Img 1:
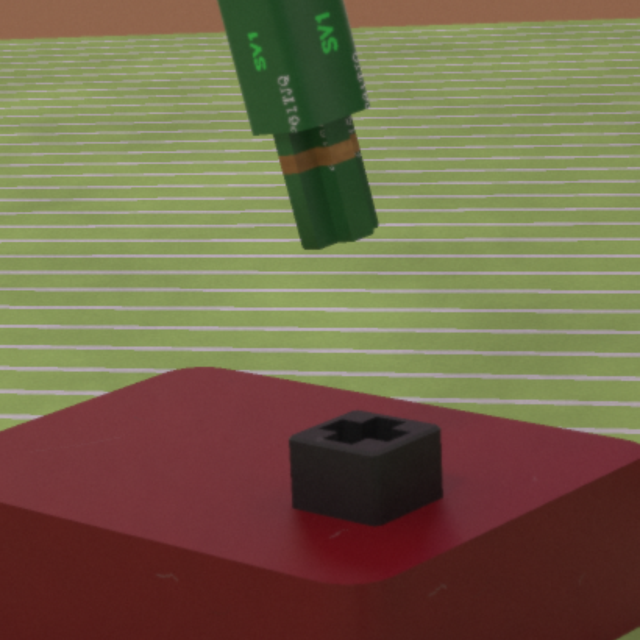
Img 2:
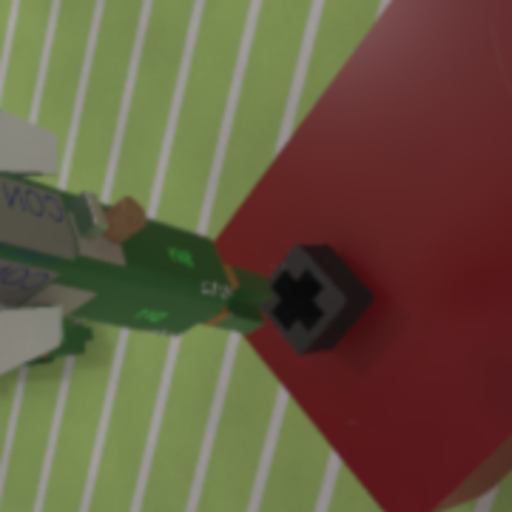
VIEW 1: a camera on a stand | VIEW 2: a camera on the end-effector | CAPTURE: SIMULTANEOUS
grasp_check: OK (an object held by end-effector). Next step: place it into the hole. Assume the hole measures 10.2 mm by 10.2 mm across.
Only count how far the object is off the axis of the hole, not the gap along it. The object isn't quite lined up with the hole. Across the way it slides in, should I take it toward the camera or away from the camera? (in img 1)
toward
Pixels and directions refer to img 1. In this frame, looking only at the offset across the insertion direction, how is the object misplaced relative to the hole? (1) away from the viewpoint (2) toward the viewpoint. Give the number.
1
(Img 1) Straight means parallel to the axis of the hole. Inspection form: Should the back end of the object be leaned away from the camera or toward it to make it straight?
The back end should be leaned 3° toward the camera.
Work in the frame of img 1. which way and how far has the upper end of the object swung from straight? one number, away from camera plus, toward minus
+3°
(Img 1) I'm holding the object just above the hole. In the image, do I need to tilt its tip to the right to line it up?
No
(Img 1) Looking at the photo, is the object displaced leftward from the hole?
Yes
